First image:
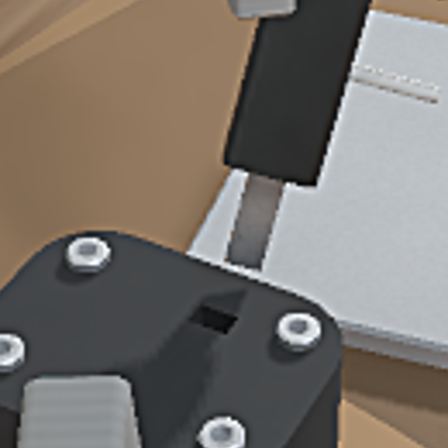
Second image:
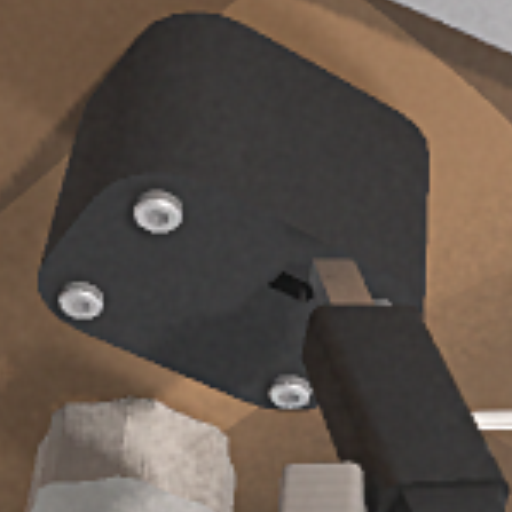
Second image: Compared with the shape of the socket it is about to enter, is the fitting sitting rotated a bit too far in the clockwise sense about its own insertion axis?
No
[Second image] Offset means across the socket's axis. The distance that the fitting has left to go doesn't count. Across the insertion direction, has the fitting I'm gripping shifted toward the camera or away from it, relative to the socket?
It has shifted toward the camera.
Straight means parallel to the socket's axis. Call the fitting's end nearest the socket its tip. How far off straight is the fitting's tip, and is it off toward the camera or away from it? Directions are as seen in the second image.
19°, away from the camera
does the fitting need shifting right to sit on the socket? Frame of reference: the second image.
no
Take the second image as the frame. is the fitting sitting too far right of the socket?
yes
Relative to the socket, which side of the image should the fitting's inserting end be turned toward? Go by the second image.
Right
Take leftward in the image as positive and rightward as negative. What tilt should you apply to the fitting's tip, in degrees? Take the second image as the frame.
-16°
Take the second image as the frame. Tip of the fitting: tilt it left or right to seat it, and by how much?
Right by 16°
